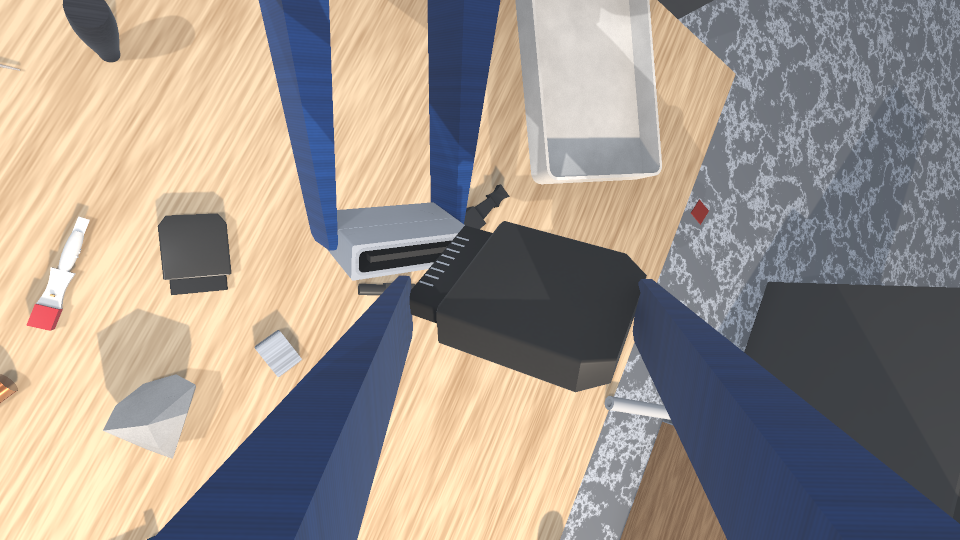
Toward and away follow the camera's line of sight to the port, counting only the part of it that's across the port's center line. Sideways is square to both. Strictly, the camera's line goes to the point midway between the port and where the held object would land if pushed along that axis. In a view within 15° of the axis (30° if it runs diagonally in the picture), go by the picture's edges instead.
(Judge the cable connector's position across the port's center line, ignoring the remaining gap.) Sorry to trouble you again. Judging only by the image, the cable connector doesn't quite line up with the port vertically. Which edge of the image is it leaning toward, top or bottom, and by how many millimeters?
Top, 1.6 mm
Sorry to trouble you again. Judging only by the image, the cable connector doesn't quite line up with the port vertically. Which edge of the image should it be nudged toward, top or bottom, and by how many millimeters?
Bottom, 1.6 mm
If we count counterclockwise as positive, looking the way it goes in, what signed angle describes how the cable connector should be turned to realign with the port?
-17°
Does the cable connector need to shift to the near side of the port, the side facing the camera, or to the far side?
far
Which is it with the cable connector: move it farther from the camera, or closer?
Move it farther from the camera, 1.6 mm.
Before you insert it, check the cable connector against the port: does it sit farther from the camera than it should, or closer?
Closer
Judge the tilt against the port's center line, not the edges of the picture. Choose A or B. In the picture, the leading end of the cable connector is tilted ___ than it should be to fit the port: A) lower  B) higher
A
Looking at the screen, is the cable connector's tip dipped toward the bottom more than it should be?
Yes
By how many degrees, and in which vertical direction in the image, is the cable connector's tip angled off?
23° down
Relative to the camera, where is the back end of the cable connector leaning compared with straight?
Away from the camera
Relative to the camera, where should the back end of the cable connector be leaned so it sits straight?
Toward the camera
